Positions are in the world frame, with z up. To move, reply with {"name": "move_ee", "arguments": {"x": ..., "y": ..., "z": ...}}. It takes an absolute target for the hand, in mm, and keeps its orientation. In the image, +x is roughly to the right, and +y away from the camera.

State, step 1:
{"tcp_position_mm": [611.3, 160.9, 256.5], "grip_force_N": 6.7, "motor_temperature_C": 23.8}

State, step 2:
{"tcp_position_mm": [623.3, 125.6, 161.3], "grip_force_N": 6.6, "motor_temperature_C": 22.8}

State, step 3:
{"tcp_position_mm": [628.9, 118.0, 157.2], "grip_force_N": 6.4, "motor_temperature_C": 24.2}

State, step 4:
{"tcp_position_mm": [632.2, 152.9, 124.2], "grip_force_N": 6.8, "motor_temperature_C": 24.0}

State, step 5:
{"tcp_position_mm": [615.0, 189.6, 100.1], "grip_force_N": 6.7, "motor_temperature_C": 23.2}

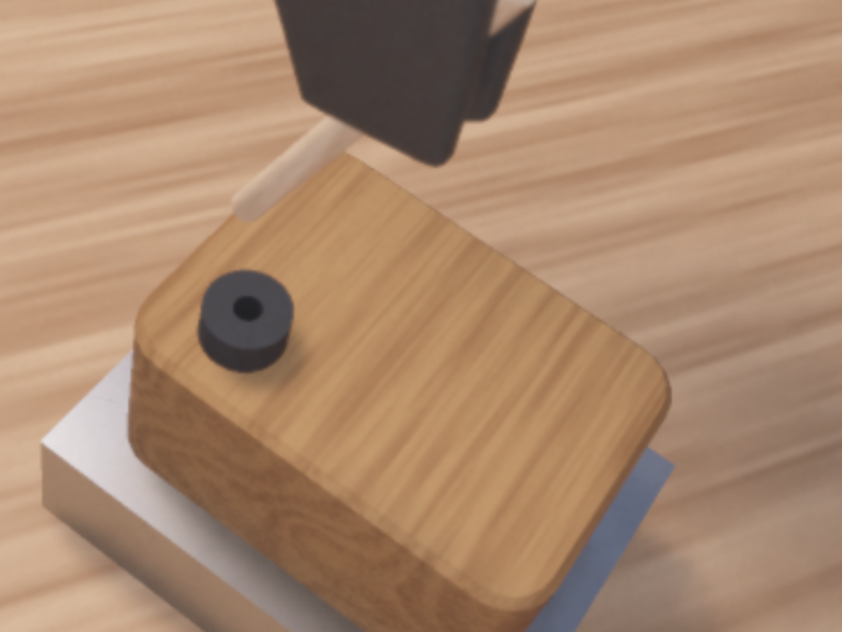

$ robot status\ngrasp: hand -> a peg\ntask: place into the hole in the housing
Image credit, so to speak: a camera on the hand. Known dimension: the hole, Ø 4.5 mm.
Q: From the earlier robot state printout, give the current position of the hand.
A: [615.0, 189.6, 100.1]
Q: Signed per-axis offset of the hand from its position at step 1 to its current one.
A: [3.7, 28.7, -156.4]
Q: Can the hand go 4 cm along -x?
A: {"name": "move_ee", "arguments": {"x": 575.0, "y": 189.6, "z": 100.1}}
